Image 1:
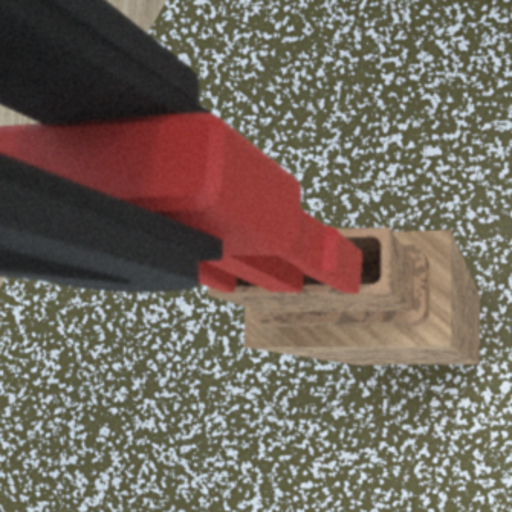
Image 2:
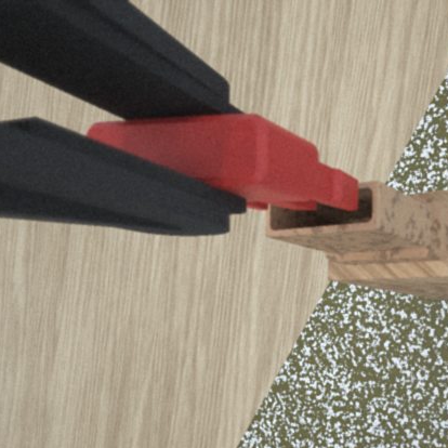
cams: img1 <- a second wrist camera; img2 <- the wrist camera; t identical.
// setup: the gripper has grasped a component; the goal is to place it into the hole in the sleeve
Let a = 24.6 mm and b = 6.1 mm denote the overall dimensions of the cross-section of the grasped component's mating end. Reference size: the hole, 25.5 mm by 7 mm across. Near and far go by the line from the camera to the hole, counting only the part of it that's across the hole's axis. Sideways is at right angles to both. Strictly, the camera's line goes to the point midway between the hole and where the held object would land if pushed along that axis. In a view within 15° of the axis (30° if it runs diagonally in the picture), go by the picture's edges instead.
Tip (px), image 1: (289, 272)
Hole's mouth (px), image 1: (296, 261)
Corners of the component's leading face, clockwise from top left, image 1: (223, 251), (362, 251), (359, 293), (220, 292)
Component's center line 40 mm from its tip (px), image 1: (113, 177)
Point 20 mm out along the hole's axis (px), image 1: (255, 237)
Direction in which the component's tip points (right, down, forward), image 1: [0.31, 0.07, 0.95]
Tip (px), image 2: (306, 195)
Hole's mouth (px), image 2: (318, 209)
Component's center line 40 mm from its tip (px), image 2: (186, 157)
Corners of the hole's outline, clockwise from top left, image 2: (270, 199), (372, 186), (372, 222), (269, 231)
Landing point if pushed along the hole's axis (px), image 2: (318, 199)
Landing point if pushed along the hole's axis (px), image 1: (297, 276)
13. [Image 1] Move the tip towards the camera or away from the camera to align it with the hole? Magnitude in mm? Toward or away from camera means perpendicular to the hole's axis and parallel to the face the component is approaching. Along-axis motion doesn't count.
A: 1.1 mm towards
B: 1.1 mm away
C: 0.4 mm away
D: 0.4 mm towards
B
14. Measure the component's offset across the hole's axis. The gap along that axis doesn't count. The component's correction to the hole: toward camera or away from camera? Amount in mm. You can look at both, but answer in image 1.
Away from camera, 1.1 mm.
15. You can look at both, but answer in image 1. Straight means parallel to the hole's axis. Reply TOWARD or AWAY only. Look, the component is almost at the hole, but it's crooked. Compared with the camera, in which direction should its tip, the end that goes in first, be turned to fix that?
AWAY
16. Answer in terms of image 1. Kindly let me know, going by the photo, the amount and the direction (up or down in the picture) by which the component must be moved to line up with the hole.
Up, 1.8 mm
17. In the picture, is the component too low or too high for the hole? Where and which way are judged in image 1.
It's too low in the picture.
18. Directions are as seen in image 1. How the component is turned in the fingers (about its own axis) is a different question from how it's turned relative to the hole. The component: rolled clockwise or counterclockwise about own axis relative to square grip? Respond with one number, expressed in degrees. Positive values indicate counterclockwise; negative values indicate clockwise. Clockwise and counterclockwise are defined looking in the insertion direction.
-3
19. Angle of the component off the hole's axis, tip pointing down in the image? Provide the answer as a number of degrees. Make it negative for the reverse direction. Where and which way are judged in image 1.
0
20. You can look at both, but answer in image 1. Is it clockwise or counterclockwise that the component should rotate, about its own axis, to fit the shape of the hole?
Counterclockwise
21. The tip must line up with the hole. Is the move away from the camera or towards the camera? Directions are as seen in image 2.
Towards
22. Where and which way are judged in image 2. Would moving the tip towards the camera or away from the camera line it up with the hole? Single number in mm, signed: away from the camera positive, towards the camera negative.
-0.9
